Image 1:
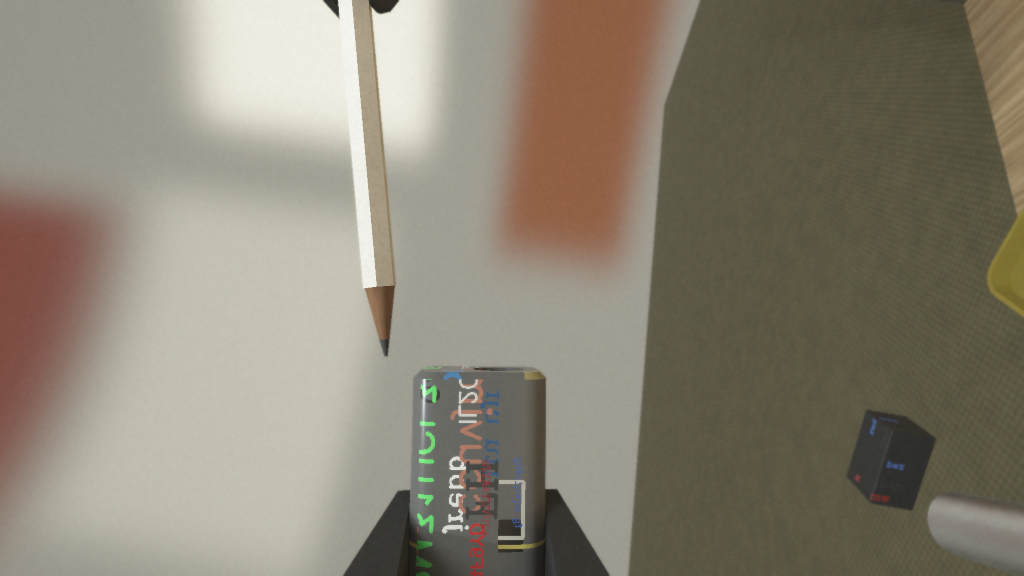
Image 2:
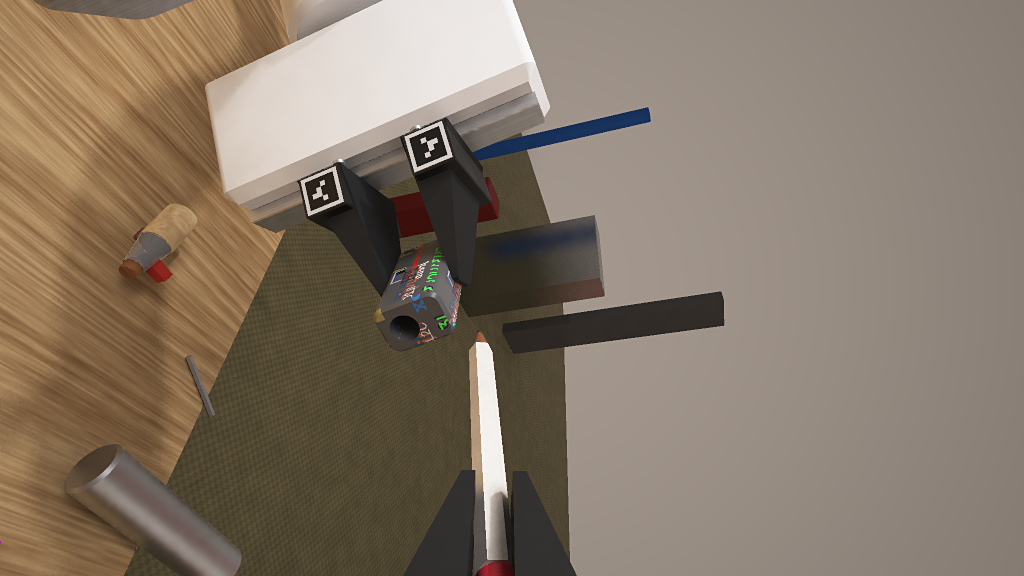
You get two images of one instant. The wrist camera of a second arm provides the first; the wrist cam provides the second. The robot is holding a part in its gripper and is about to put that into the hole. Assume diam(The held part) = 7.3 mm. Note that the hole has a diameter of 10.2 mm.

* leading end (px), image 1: [386, 356]
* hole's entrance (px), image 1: [498, 369]
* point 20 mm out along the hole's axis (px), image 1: [499, 268]
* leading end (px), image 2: [479, 330]
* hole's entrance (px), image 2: [404, 328]
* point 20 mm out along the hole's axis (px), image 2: [393, 362]
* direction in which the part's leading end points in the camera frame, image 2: [-0.09, -0.37, 0.92]
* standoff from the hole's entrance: 1.8 mm
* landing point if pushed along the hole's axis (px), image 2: [479, 327]
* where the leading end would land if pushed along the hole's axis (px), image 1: [385, 365]
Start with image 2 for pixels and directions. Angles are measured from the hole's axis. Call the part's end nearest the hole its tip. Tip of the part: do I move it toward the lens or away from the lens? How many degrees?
Toward the lens, 6°
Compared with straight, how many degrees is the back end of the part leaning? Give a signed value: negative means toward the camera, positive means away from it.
-6°
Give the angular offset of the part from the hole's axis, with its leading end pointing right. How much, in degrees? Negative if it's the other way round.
-3
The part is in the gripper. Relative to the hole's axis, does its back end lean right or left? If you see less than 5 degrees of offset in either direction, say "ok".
ok
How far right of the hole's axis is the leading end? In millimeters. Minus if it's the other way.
24.5
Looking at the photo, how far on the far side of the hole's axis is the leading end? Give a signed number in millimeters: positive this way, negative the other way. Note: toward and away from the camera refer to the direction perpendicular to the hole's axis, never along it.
-6.1
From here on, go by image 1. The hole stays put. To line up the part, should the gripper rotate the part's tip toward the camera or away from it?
Rotate the tip 3° toward the camera.
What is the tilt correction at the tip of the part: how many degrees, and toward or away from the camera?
3° toward the camera
